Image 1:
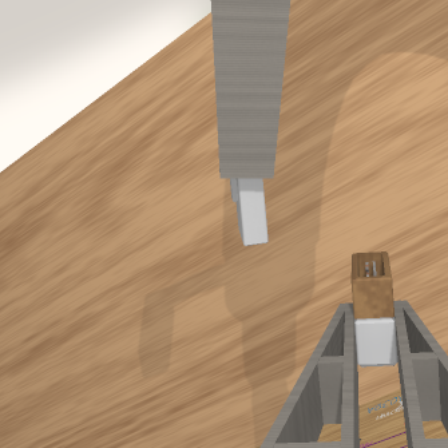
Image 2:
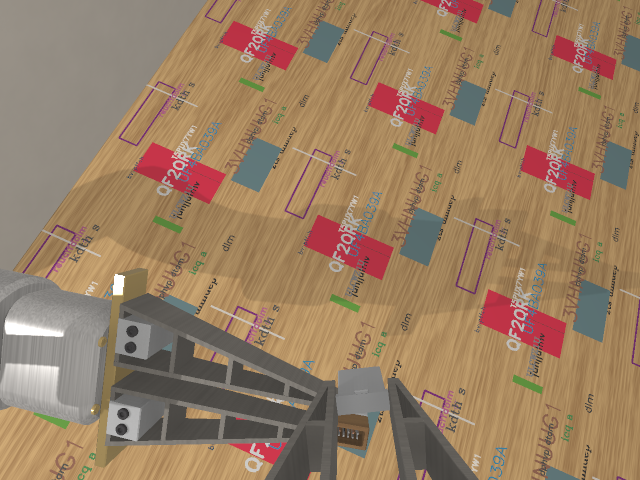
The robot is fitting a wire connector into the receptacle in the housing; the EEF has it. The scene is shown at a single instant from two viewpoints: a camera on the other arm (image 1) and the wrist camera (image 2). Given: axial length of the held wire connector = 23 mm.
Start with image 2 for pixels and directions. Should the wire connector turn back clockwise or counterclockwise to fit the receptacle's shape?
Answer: clockwise
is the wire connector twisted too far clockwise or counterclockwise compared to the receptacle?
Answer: counterclockwise
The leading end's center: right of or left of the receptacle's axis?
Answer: right
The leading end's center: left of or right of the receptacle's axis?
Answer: right
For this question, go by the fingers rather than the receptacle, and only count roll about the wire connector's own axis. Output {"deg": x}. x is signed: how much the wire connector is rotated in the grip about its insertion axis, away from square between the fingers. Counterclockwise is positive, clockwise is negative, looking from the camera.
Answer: {"deg": 3}
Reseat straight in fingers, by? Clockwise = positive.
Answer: +3°
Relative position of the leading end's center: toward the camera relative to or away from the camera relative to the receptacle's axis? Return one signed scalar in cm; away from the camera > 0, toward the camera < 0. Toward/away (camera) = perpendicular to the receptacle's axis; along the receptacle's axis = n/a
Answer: -3.1
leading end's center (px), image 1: [253, 236]
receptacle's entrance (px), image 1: [370, 264]
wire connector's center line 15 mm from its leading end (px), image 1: [248, 182]
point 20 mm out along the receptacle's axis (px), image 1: [365, 192]
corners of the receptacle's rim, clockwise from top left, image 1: [357, 254], [382, 253], [385, 275], [357, 277]
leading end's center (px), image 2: [359, 375]
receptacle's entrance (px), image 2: [343, 435]
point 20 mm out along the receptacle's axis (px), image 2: [344, 464]
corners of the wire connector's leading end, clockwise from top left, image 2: [337, 370], [379, 365], [381, 381], [339, 385]
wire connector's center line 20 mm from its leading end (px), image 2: [362, 398]
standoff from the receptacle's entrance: 0.9 cm
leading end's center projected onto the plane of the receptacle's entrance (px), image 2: [358, 366]
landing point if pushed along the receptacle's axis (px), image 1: [256, 268]
